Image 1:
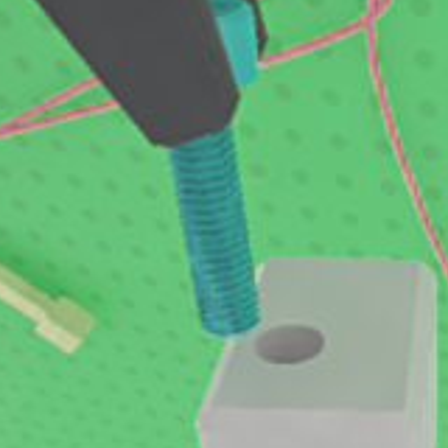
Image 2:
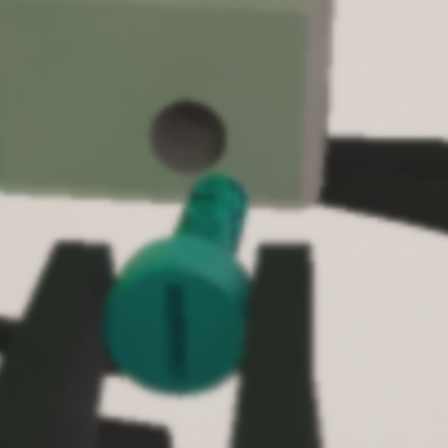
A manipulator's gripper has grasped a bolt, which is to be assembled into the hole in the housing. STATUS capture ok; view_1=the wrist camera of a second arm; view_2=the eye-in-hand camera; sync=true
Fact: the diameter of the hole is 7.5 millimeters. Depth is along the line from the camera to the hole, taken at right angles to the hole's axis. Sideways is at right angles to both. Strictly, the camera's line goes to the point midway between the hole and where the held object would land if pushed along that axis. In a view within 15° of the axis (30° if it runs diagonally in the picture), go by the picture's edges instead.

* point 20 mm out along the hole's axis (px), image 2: [156, 207]

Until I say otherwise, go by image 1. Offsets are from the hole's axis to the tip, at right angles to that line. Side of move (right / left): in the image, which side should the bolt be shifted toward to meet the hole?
Right

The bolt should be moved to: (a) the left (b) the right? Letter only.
b
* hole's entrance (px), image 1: [289, 343]
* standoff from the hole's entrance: 4.8 mm
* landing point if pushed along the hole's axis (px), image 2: [224, 185]
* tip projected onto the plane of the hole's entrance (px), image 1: [238, 362]
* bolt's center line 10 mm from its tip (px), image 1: [215, 230]
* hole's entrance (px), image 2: [188, 137]
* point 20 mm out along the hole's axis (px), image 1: [266, 160]
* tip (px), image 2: [218, 202]

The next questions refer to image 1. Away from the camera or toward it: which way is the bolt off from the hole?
toward

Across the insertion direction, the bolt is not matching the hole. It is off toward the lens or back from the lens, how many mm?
Toward the lens, 2.2 mm.
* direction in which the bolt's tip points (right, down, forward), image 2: [0.03, -0.30, 0.95]
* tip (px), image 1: [231, 322]

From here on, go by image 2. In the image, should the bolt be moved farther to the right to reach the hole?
No
